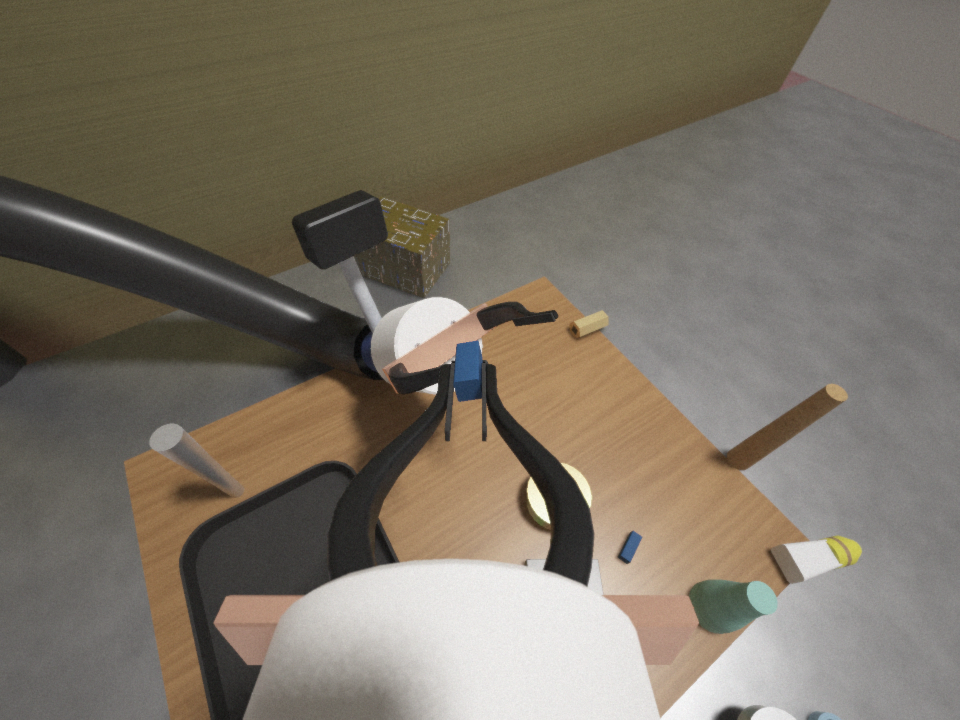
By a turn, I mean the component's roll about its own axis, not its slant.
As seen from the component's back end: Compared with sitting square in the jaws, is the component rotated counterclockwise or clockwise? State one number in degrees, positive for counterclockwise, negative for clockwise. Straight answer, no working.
11
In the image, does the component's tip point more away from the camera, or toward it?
away
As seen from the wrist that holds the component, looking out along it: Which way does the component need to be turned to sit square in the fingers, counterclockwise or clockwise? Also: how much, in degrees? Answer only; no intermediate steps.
clockwise, 11°
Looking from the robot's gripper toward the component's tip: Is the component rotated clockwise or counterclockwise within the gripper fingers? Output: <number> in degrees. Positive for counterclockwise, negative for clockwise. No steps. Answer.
11
